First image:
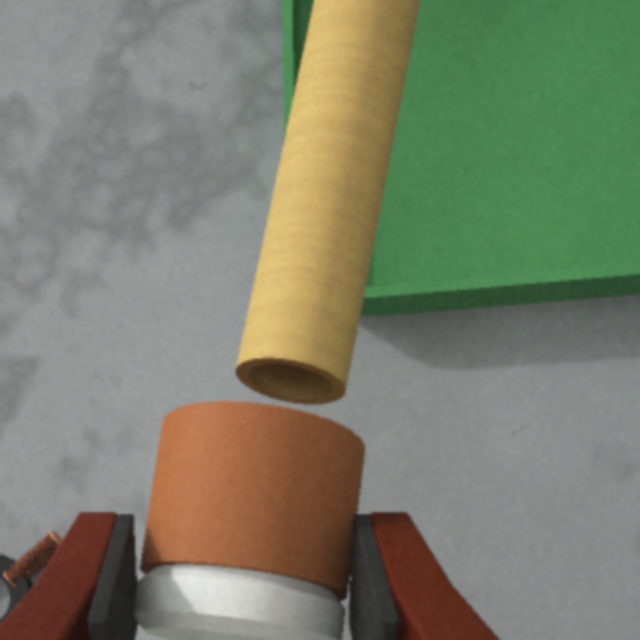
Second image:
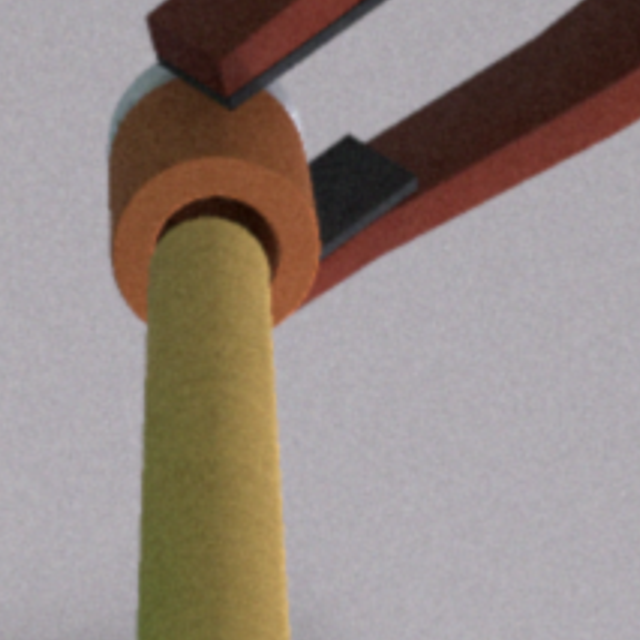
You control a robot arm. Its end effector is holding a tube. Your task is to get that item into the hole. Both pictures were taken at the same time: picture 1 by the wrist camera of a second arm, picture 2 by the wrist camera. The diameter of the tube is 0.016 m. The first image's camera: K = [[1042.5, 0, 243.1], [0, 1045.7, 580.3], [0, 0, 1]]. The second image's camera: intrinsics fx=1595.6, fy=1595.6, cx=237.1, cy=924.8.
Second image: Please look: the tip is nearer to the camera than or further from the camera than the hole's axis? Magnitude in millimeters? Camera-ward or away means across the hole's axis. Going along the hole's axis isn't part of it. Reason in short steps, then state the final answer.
The second image: tip at (208, 276), hole at (215, 256)
The first image: tip at (290, 382), hole at (263, 435)
Let g be the gap along the axis, d the offset away from the second image's camera, and s the offset to the right in the second image
s ≈ -1.2 mm
In the second image it looks 2.3 mm out along the axis: 0.52 g + 0.85 d = 2.3
In the first image it looks 8.0 mm out along the axis: 0.96 g - 0.04 d + 0.29 s = 8.0
Solving: g = 8.6 mm, d = -2.5 mm
=> Nearer, 2.5 mm
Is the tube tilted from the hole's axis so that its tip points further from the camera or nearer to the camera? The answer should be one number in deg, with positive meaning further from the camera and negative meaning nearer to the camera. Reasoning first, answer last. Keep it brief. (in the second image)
If it were straight, the tube would be seen about 32° from end-on
It's seen about 29° from end-on
Its rear end leans 32 - 29 = 3° nearer to the camera, so its tip points further from the camera
=> 3
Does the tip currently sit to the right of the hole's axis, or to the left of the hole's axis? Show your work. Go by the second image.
Tip at (208, 276), hole at (215, 256)
Gap along the axis ≈ 8.6 mm
Pushed straight in, it lands at (205, 240)
Its miss has a component of 8.6 px to the left
Scale that way ≈ 7.34 px/mm
Offset = 8.6 / 7.34 = 1.2 mm
=> Left
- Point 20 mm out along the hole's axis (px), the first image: (282, 301)
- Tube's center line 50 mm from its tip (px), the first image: (352, 75)
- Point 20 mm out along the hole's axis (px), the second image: (223, 343)
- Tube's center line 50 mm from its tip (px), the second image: (211, 508)
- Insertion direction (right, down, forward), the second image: [-0.06, -0.81, 0.58]
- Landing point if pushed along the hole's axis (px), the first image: (282, 440)
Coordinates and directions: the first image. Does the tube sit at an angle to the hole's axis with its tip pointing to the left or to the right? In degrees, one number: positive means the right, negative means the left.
-4
